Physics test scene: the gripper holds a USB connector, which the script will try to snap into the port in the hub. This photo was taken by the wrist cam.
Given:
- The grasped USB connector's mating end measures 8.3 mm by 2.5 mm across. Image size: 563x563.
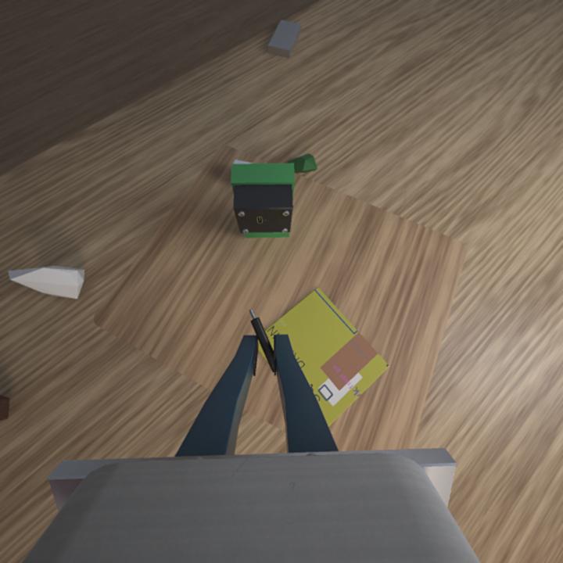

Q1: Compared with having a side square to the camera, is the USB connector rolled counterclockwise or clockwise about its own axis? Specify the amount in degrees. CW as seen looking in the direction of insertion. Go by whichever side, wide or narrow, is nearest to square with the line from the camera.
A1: Hard to tell from this view: somewhere between 9° clockwise and 30° counterclockwise. I'd look again from closer, or from another side.
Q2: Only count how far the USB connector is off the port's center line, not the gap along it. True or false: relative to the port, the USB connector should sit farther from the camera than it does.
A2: True
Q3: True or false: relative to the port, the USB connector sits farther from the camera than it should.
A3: False
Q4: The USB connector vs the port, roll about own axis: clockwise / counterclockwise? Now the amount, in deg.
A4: Hard to tell from this view: probably between 9° clockwise and 31° counterclockwise. A closer look or another angle would help.
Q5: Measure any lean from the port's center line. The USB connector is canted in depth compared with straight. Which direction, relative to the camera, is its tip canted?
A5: Toward the camera
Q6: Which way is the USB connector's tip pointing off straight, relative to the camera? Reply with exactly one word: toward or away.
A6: toward
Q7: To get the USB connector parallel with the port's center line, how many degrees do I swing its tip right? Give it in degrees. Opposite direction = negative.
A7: 24
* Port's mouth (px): [259, 219]
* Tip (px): [250, 309]
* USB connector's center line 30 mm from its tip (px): [267, 349]
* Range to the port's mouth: 21.0 cm
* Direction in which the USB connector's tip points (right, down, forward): [-0.41, -0.91, 0.09]
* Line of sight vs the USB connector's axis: 88°
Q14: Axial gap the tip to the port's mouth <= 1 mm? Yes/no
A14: No
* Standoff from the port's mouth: 77.1 mm
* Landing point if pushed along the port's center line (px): [251, 214]
